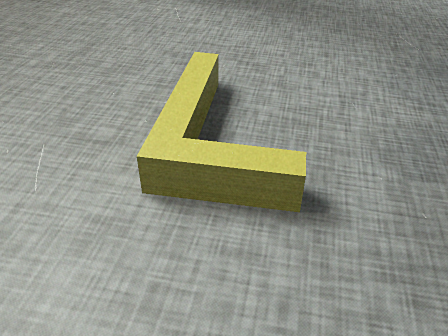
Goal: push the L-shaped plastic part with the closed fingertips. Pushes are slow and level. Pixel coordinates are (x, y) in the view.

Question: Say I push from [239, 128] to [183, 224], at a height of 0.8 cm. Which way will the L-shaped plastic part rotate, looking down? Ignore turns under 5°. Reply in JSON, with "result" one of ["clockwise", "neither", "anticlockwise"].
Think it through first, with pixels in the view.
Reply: In the view, it goes mostly down.
The center of mass is at [203, 132]. Projected to the push's height, it's at [203, 138].
The push's line passes right of the center of mass.
Pushing down, right of the center of mass, turns it clockwise.
Answer: {"result": "clockwise"}
